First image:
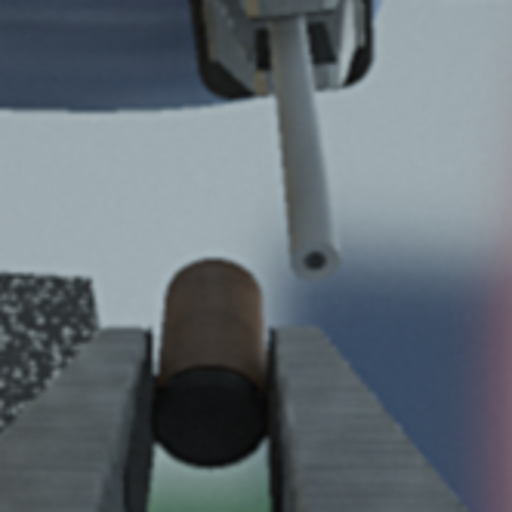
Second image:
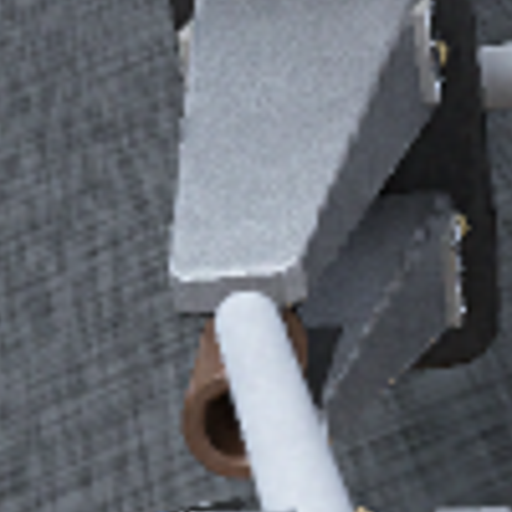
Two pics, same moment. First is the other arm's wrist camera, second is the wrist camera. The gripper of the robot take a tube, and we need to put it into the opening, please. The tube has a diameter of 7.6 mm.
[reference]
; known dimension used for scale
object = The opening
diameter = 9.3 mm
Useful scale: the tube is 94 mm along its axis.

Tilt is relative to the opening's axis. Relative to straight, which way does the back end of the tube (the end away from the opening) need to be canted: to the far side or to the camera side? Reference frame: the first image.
Far side

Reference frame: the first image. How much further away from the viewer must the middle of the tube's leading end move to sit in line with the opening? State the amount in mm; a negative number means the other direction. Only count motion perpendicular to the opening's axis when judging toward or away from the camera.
+2.6

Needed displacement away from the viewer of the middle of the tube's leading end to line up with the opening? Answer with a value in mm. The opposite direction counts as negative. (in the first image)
+2.6
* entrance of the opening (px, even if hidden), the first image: [213, 300]
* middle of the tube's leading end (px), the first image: [315, 261]
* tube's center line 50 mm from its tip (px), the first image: [295, 101]
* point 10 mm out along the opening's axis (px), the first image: [215, 268]
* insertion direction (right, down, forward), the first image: [0.00, 0.50, -0.86]
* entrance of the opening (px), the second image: [241, 426]
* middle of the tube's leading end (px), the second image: [247, 322]
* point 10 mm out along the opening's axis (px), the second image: [235, 460]
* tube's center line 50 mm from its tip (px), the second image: [304, 502]
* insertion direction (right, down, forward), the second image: [-0.04, -0.38, 0.92]
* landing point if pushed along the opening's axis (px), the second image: [250, 306]
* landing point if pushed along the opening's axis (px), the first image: [317, 279]

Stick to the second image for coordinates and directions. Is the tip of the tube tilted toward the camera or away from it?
away
